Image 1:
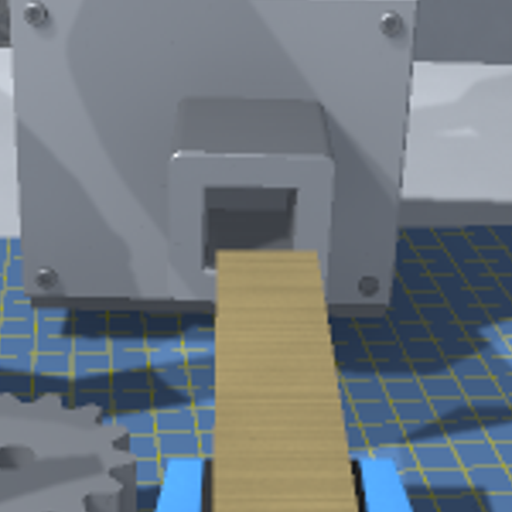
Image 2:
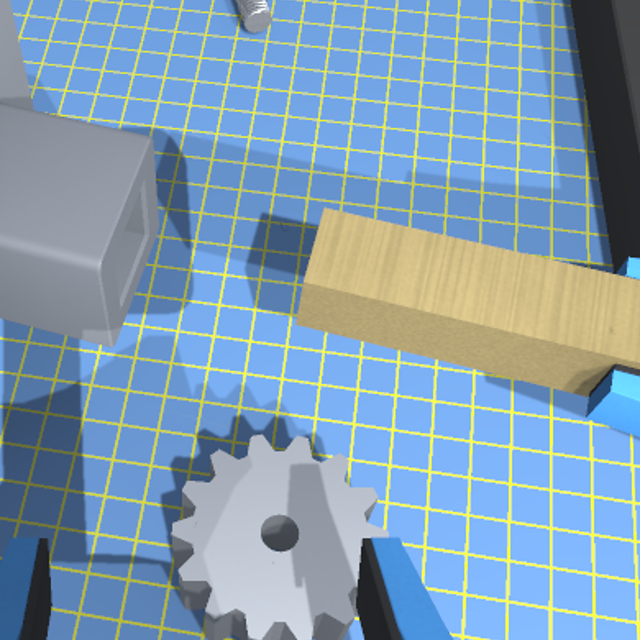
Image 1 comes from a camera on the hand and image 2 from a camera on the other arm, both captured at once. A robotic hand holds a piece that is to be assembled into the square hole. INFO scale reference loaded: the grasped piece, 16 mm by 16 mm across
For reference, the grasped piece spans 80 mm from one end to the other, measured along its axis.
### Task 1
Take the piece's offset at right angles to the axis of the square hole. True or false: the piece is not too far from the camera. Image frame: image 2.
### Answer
True
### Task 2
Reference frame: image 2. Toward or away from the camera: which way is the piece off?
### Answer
Toward the camera
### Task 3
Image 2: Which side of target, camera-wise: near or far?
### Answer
Near.
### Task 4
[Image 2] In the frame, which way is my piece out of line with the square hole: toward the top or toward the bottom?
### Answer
top
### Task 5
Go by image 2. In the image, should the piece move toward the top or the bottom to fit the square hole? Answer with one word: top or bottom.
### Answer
bottom
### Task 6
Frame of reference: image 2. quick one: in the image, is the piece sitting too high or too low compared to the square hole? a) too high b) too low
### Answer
a
